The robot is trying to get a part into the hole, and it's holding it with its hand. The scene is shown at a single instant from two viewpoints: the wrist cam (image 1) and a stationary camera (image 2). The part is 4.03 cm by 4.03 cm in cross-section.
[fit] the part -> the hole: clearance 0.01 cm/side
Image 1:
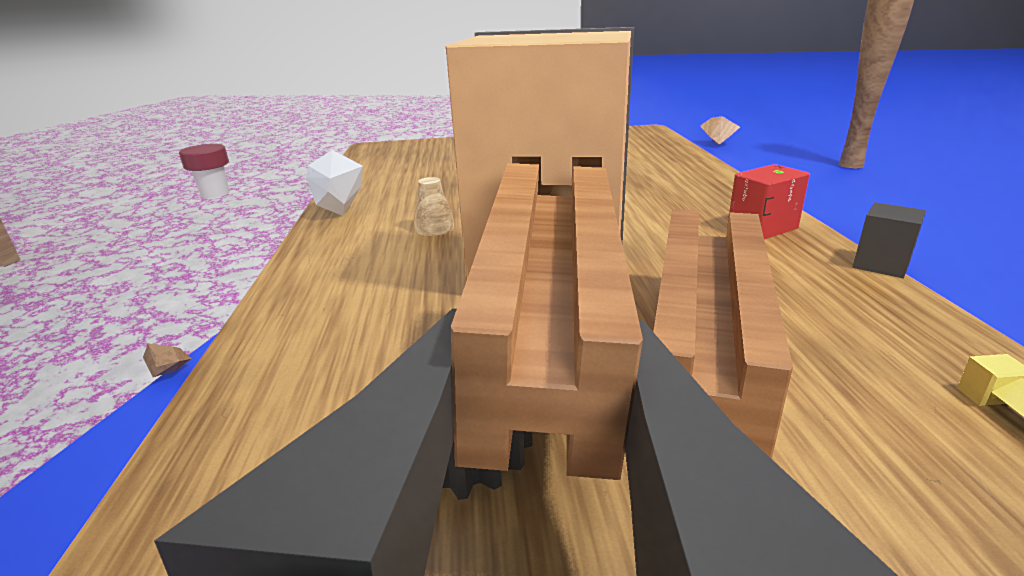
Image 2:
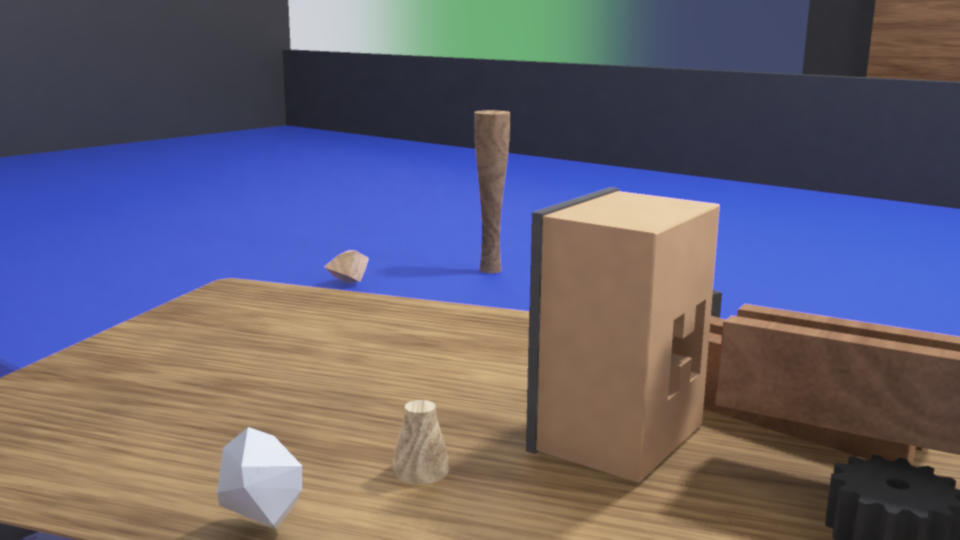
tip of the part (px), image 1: (553, 211)
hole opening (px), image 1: (556, 200)
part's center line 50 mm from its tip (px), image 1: (550, 260)
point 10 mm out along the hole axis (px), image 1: (553, 207)
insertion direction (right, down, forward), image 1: [0.19, -0.46, 0.87]
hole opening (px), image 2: (687, 348)
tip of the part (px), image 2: (729, 352)
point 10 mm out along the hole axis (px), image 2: (707, 352)
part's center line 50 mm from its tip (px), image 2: (839, 372)
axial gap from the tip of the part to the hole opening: 20.5 mm
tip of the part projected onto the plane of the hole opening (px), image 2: (688, 343)
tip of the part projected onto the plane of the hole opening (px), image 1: (559, 195)
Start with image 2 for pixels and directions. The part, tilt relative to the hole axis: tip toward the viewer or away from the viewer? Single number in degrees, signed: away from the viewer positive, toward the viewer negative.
-6
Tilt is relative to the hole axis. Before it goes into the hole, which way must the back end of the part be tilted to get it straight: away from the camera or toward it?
The back end must be tilted 6° toward the camera.
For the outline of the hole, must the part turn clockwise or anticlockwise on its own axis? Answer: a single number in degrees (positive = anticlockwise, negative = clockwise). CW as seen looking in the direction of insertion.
4
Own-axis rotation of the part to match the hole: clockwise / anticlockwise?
anticlockwise
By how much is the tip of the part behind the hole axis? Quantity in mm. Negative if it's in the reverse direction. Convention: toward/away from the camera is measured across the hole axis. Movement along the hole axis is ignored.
0.4
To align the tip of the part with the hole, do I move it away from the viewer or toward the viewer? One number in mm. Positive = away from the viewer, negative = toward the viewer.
-0.4
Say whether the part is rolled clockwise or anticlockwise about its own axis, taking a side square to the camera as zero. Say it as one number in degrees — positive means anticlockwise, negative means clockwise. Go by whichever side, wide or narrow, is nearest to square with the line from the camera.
17
